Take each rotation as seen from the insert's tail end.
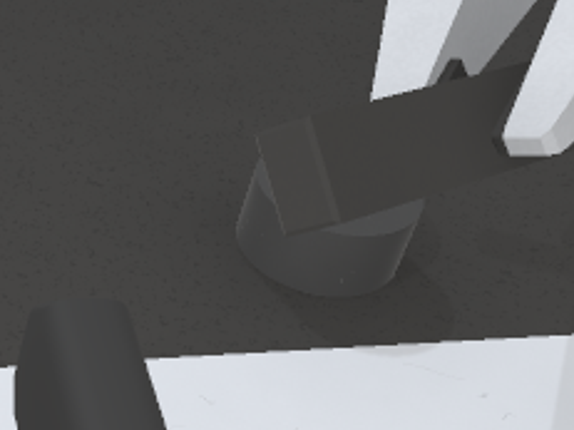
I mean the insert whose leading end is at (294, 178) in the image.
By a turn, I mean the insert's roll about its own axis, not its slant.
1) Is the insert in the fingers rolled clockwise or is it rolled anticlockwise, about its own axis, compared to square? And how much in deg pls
clockwise, 15 deg
